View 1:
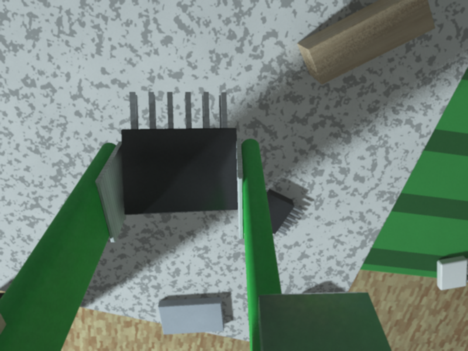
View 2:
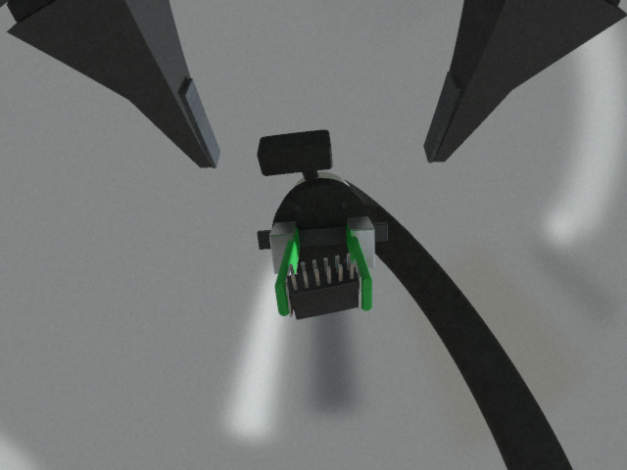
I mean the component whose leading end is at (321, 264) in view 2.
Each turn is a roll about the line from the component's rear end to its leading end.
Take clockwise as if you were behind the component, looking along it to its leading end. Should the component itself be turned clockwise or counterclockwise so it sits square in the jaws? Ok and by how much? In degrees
Counterclockwise, 9.2 degrees
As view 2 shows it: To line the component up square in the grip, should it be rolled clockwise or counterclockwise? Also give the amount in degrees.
Clockwise, 9.2 degrees
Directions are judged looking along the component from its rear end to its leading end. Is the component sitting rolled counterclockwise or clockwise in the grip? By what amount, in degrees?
Clockwise, 9.2 degrees
